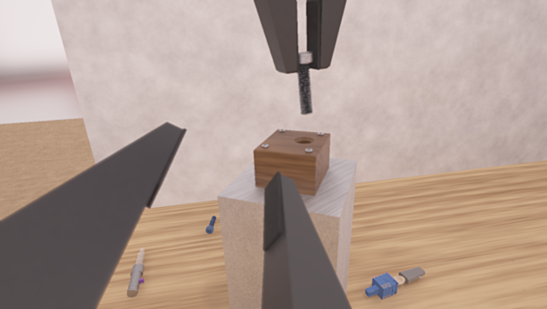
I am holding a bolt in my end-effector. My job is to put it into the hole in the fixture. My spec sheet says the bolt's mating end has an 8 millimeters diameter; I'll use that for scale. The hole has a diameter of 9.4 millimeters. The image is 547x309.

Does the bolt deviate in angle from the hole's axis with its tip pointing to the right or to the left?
Right
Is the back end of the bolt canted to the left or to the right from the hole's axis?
Left
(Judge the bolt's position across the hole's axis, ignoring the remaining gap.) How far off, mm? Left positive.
-1.4 mm
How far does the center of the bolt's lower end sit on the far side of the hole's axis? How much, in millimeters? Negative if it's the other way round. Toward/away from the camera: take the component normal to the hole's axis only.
-2.0
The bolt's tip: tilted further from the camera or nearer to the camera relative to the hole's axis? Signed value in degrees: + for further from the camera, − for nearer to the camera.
-2
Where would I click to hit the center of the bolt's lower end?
(306, 113)
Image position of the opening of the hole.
(304, 140)
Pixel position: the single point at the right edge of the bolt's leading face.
(313, 112)
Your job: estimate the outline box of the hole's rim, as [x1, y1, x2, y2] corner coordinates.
[296, 137, 311, 142]
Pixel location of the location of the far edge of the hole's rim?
(304, 137)
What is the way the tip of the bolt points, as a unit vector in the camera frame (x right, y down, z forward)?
[0.12, 0.93, 0.34]
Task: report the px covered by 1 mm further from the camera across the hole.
0.5
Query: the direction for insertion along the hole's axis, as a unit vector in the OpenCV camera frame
[0.03, 0.93, 0.38]
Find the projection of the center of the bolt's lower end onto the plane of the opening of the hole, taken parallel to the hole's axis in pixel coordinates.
(306, 141)
